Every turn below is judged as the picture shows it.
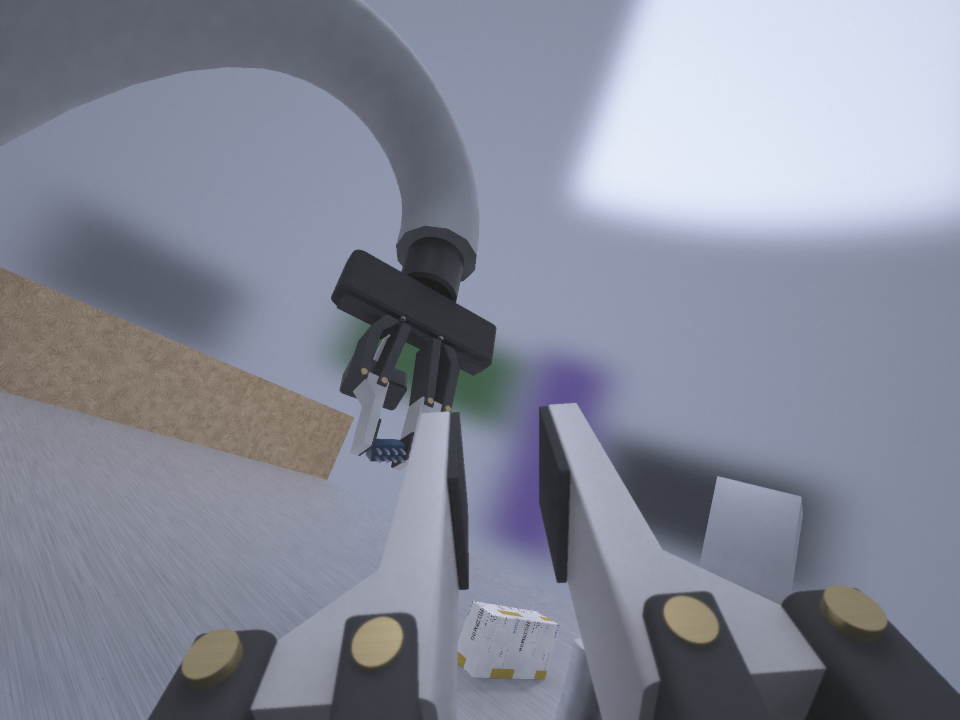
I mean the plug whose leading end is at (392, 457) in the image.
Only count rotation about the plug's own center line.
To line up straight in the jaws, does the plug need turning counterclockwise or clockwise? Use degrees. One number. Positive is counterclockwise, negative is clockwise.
-18.7
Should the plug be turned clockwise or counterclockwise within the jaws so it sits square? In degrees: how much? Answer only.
18.7° clockwise
